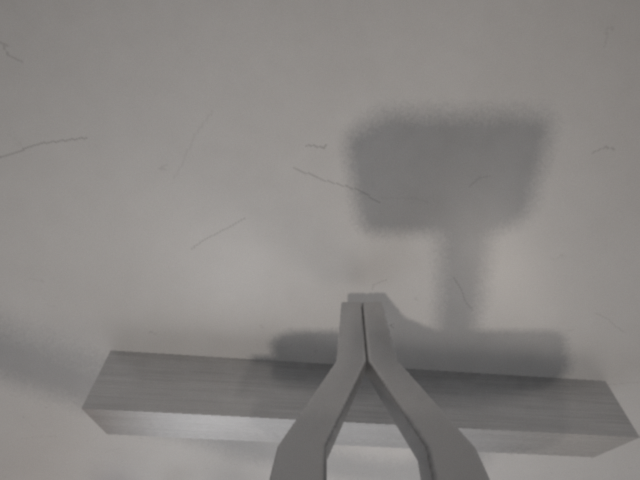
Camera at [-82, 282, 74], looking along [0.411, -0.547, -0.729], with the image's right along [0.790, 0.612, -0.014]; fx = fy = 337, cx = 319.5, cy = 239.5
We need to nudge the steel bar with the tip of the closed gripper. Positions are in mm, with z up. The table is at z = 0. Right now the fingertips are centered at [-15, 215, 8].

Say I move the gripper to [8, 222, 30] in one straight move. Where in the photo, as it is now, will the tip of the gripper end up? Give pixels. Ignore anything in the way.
[436, 386]

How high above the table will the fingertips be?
30 mm

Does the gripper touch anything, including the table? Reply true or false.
false
